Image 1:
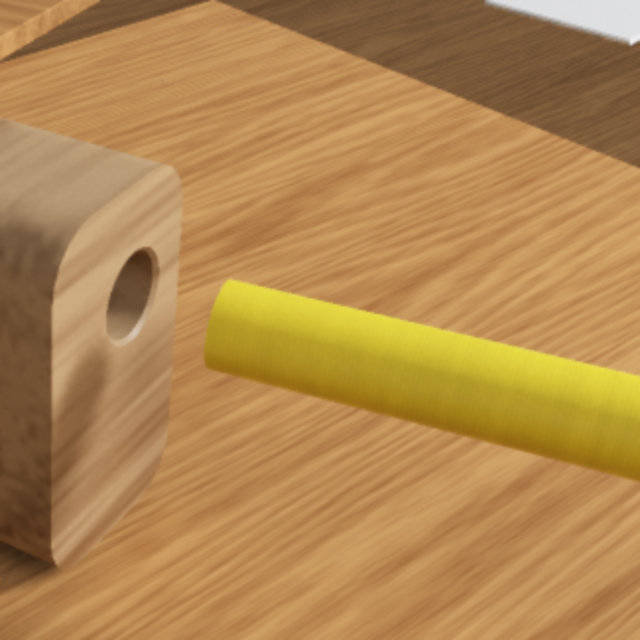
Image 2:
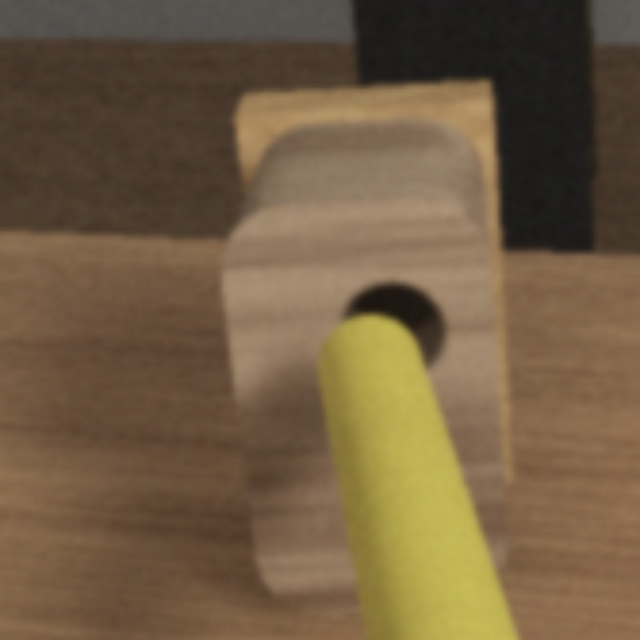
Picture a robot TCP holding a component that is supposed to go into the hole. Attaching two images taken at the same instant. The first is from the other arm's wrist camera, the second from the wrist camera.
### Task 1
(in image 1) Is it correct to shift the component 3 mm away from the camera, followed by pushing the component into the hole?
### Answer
Not yet. Swing the component's back end 4° down in the image and 6° toward the camera, pivoting on its tip. Then make that move, and guide it straight in.
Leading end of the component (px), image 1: x=220, y=324
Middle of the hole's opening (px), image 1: x=133, y=296
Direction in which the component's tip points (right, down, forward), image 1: [-0.90, -0.25, 0.34]
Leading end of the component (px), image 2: x=369, y=365
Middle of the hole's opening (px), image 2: x=392, y=334
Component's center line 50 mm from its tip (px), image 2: x=415, y=542
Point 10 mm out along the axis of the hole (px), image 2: x=389, y=362
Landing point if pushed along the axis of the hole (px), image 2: x=373, y=323
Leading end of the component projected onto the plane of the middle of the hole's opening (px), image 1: x=125, y=292
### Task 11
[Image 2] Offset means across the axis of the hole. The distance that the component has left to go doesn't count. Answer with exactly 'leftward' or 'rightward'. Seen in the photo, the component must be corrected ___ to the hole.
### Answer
rightward
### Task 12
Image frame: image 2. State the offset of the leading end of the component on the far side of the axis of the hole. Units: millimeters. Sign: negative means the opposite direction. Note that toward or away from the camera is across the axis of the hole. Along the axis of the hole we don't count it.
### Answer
-1
